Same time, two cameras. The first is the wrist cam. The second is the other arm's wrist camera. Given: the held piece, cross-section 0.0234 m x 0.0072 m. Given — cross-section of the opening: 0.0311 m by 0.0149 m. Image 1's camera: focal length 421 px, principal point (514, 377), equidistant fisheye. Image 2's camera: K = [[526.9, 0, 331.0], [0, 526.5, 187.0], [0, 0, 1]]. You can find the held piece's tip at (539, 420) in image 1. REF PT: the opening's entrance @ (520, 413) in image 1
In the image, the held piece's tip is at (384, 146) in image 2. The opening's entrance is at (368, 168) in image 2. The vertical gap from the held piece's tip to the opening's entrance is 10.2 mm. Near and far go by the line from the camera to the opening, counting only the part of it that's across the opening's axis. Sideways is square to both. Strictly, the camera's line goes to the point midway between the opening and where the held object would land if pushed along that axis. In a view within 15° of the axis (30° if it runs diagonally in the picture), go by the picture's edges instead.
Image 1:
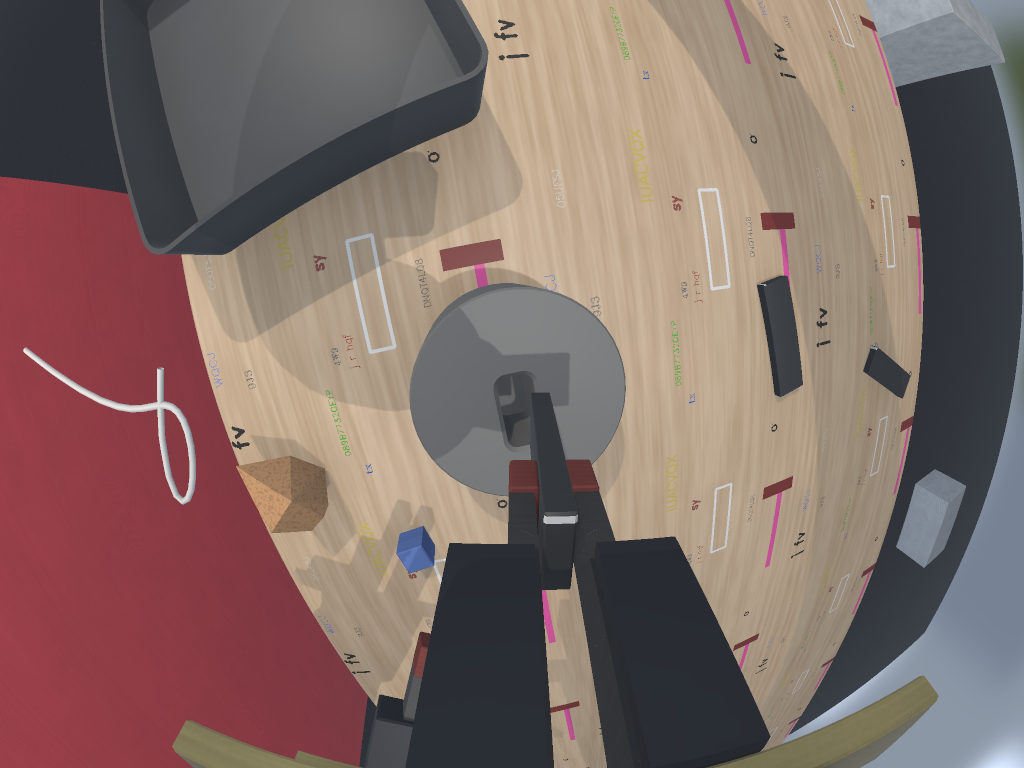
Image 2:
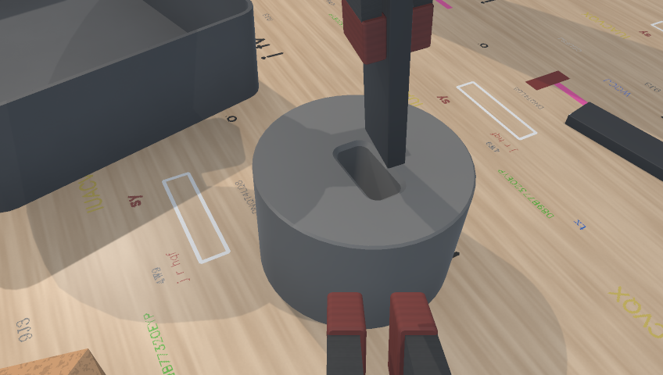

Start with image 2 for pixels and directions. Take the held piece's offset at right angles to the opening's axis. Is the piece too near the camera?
No
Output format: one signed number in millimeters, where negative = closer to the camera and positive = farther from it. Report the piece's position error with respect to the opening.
3.0
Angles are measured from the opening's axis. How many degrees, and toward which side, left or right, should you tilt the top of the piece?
6 degrees, right
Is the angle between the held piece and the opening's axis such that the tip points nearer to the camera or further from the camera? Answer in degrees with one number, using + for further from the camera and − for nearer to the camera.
6
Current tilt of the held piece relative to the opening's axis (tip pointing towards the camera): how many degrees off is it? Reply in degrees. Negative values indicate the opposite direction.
-6
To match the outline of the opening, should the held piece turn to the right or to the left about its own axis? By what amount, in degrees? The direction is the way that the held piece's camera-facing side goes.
10° right
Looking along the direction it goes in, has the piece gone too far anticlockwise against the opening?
No
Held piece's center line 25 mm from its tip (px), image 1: (543, 448)
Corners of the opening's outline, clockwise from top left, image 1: (495, 380), (532, 373), (544, 443), (510, 450)
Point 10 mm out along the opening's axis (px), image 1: (524, 421)
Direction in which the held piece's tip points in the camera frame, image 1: [0.00, -0.29, 0.96]
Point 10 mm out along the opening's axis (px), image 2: (370, 150)
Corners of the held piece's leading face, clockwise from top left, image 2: (366, 130), (380, 125), (403, 163), (388, 168)
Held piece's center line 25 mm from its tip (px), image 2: (384, 97)
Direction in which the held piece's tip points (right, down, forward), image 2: [0.07, 0.64, 0.77]
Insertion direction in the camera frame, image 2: [-0.04, 0.70, 0.72]
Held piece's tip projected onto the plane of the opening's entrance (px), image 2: (381, 165)
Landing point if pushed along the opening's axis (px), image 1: (535, 411)
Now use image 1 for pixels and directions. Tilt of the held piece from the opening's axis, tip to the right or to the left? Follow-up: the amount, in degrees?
8° right
